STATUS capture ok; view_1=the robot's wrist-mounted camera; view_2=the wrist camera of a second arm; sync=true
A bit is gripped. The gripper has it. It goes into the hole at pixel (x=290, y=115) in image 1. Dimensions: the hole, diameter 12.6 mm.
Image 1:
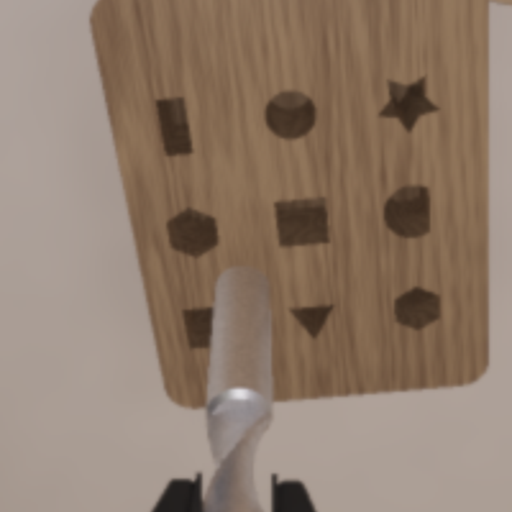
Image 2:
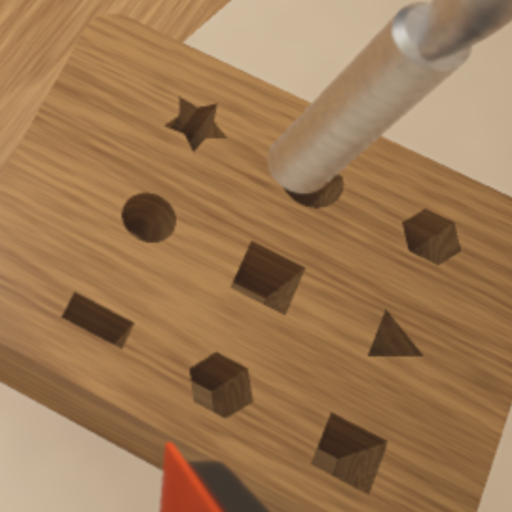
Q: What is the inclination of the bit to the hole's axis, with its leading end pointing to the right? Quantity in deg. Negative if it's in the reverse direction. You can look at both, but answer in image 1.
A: -1
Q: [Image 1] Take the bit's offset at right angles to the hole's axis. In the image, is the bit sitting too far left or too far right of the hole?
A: Left
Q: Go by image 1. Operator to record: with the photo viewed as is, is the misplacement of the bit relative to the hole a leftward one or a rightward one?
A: Leftward
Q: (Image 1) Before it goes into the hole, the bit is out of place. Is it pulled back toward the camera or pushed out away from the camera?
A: Pushed out
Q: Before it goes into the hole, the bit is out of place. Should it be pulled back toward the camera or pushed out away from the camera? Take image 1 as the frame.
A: Pulled back
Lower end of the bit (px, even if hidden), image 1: [243, 286]
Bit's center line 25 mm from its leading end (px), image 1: [240, 362]
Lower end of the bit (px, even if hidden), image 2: [295, 167]
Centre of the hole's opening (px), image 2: [149, 217]
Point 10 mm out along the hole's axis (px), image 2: [162, 199]
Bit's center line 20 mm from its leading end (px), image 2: [356, 108]
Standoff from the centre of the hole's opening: 59.1 mm
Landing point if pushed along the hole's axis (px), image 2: [179, 282]
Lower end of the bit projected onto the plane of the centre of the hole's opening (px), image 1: [251, 166]
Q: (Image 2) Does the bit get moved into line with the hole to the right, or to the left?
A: left
